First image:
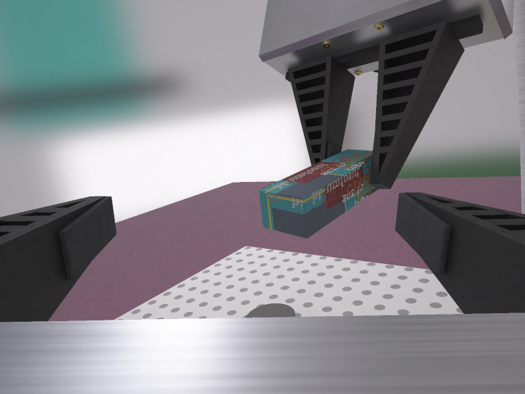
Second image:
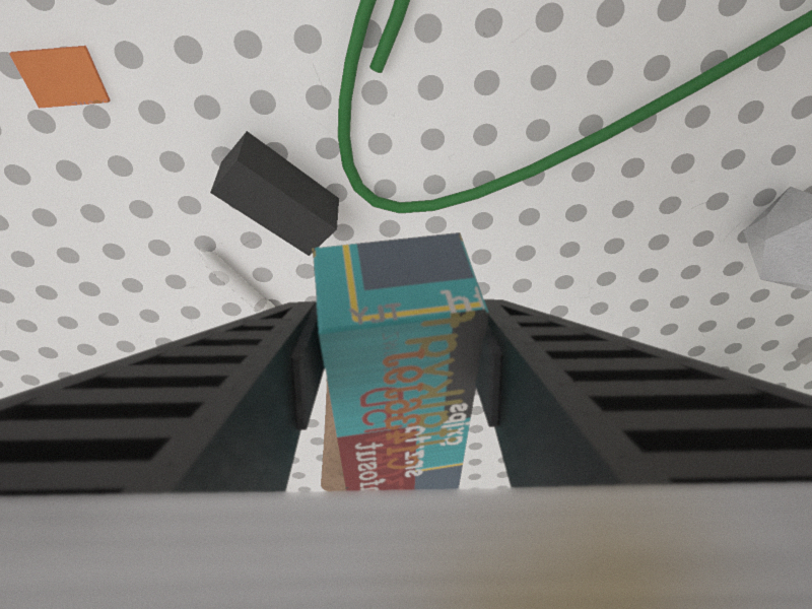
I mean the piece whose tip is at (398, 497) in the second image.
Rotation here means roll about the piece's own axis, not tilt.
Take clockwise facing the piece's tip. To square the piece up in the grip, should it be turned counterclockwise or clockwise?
counterclockwise

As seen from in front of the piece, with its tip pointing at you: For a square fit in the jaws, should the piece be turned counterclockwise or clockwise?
counterclockwise

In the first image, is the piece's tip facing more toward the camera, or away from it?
toward
